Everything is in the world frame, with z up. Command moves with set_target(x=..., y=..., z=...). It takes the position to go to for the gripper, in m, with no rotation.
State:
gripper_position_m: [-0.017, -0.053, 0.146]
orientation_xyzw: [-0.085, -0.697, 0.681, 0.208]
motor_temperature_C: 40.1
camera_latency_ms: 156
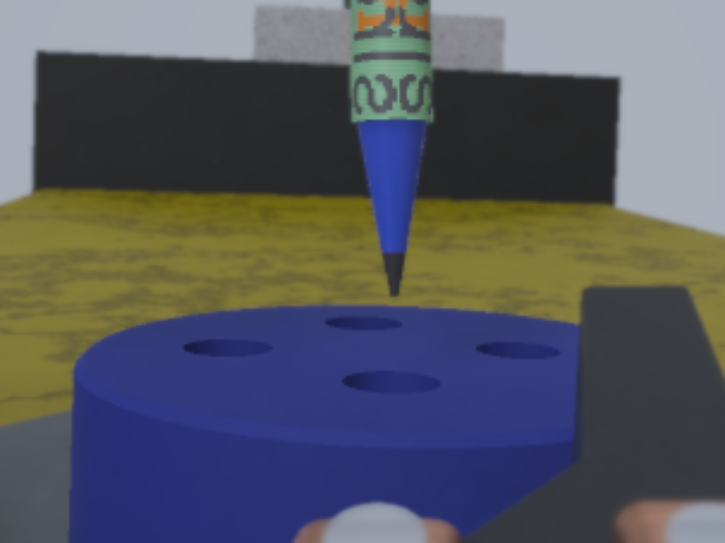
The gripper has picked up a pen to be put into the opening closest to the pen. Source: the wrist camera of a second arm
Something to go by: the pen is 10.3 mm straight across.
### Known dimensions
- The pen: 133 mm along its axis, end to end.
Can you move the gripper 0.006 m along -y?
set_target(x=-0.017, y=-0.059, z=0.146)
